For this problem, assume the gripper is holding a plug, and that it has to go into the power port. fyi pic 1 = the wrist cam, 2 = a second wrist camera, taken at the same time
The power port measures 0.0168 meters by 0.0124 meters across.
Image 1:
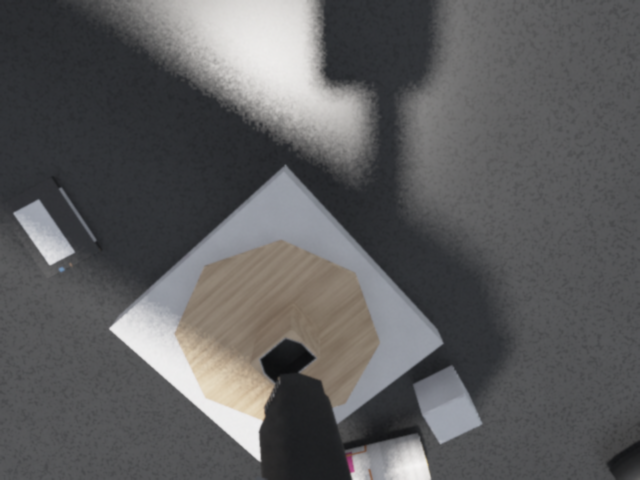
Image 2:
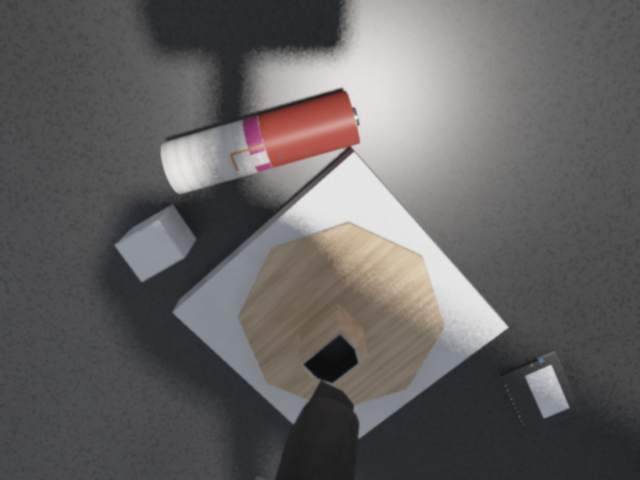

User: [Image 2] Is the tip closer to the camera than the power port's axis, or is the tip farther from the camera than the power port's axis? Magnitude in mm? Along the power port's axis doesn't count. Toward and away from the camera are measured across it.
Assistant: farther, 2.1 mm
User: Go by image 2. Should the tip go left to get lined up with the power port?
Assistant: no
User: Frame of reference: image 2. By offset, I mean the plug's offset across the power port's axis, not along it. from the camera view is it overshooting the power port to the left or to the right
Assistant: to the left
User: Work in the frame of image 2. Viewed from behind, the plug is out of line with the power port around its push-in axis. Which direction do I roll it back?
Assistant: Clockwise
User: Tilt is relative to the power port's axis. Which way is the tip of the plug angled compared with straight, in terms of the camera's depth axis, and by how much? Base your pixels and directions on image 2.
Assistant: Away from the camera, 2°
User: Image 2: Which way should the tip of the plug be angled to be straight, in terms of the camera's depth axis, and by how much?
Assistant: Toward the camera, 2°
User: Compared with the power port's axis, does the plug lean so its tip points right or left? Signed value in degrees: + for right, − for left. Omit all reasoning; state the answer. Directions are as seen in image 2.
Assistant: 8
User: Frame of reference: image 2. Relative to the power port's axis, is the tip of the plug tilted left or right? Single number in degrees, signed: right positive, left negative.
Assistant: 8
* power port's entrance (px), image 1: [285, 361]
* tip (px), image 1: [290, 396]
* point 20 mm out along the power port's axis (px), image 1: [282, 395]
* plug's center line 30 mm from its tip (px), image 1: [303, 469]
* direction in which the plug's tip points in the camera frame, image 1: [-0.15, -0.33, 0.93]
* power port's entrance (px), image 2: [333, 361]
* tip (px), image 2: [327, 410]
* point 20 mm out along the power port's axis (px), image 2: [335, 395]
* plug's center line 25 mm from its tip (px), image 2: [316, 466]
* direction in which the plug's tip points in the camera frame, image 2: [0.13, -0.29, 0.95]
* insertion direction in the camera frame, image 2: [-0.01, -0.31, 0.95]
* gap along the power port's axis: 24.0 mm
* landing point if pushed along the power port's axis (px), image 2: [325, 367]
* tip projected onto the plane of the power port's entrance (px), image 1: [293, 355]
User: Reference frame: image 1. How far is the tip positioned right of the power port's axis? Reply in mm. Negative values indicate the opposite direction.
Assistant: 2.5
